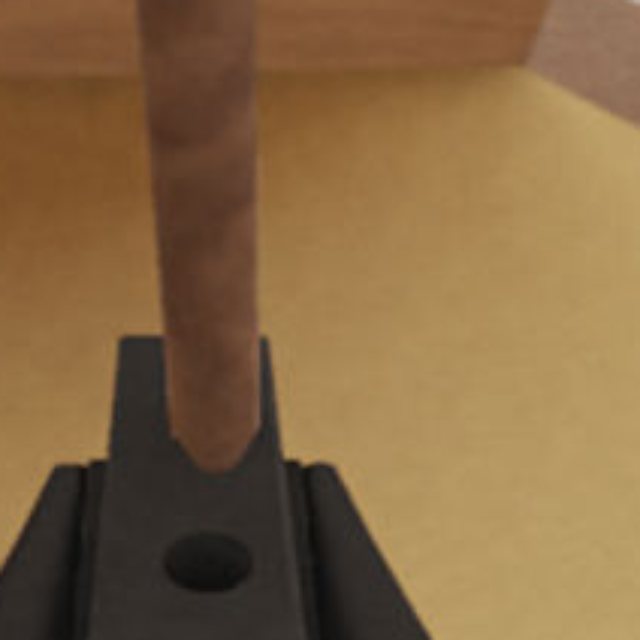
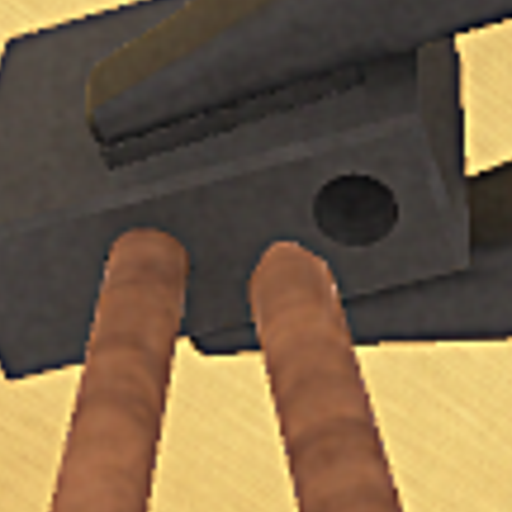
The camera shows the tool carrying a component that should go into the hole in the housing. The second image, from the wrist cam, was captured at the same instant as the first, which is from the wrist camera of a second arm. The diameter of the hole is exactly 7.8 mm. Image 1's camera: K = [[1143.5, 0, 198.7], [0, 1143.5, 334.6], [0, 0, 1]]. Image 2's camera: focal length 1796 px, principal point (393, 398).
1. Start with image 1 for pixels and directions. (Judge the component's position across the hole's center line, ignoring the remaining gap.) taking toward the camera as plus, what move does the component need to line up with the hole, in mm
+6.3 mm

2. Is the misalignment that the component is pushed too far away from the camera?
Yes

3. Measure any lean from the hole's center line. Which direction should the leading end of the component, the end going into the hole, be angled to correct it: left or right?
left

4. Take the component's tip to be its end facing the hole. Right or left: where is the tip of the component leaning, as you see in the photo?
right

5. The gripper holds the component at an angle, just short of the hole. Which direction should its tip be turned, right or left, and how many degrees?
Left, 2.5 degrees

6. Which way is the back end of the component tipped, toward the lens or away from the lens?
Toward the lens

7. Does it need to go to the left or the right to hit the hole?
left

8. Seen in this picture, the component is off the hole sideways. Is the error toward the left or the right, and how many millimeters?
Toward the right, 0.6 mm

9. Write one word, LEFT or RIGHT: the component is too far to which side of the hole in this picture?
RIGHT
